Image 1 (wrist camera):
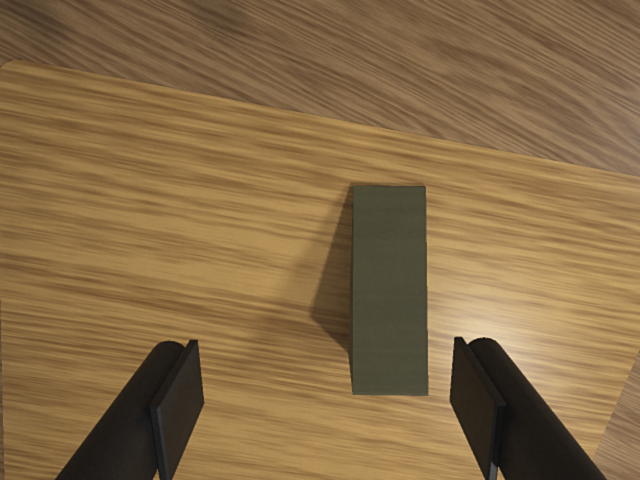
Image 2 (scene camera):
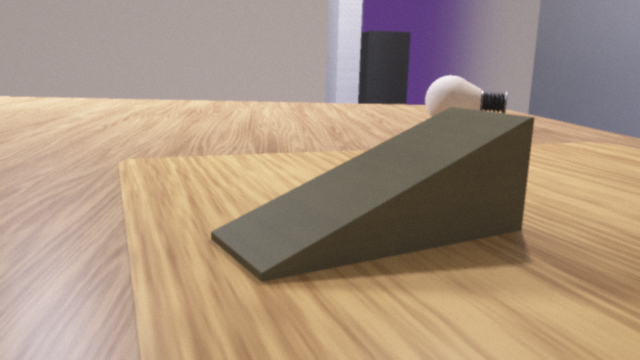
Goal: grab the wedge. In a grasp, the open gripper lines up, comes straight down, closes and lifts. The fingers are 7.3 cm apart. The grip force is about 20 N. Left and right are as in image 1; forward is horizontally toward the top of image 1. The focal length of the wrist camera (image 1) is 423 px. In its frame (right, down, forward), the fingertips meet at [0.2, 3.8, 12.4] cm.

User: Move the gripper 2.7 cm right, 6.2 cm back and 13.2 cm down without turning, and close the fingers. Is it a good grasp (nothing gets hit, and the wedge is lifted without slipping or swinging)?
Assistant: Yes.
